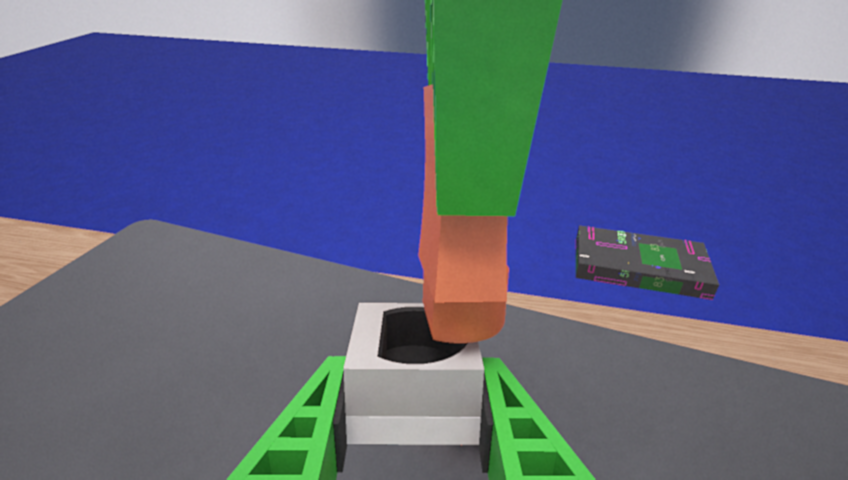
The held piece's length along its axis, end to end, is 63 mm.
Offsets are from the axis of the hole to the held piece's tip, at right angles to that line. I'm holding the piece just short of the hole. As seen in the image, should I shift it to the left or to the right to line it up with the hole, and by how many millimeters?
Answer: To the left, 11.3 mm
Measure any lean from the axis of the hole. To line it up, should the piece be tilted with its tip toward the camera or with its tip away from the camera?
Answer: Tilt it 5° with its tip away from the camera.
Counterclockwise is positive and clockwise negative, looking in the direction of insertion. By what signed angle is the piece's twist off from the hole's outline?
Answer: +6°
